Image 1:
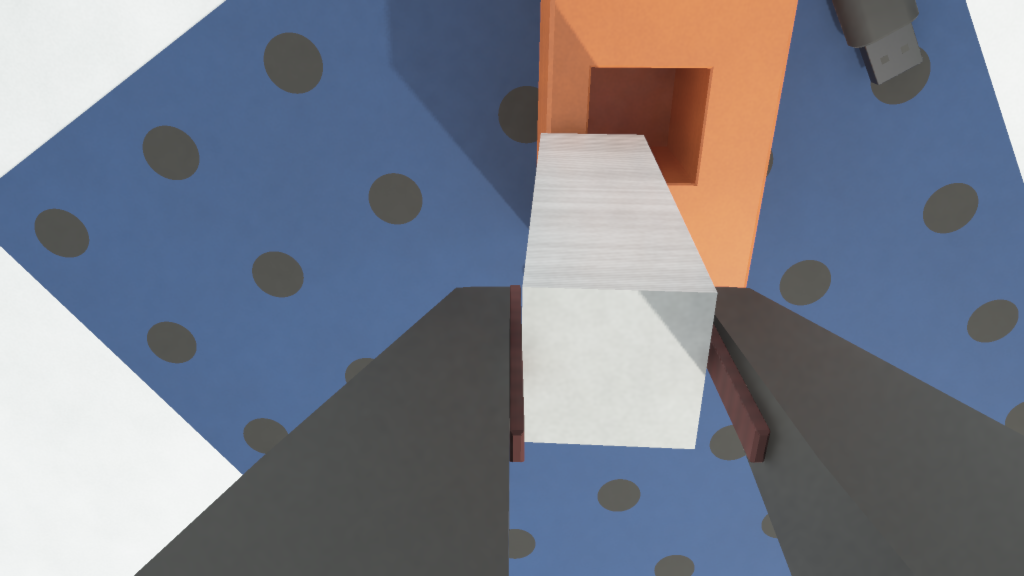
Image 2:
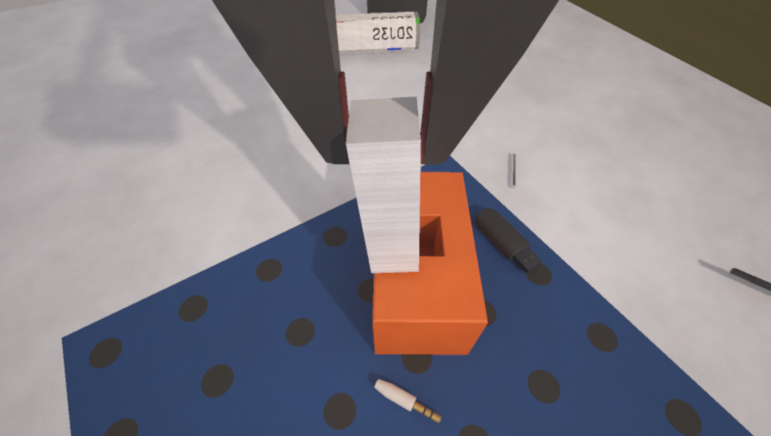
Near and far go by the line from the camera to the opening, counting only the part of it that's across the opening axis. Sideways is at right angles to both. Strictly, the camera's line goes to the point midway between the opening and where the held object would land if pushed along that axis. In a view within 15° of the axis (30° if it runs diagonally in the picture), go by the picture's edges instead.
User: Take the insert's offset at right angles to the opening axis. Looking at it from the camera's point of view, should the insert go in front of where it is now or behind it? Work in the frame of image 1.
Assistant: front
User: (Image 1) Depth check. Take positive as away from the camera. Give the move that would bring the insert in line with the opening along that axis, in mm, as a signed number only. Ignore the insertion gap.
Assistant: -4
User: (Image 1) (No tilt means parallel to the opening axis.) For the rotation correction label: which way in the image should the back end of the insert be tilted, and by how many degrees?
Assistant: Right, 3°
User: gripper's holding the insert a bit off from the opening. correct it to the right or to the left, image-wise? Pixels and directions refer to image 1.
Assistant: to the right
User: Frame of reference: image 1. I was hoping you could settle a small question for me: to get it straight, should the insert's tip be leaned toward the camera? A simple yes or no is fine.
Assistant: Yes
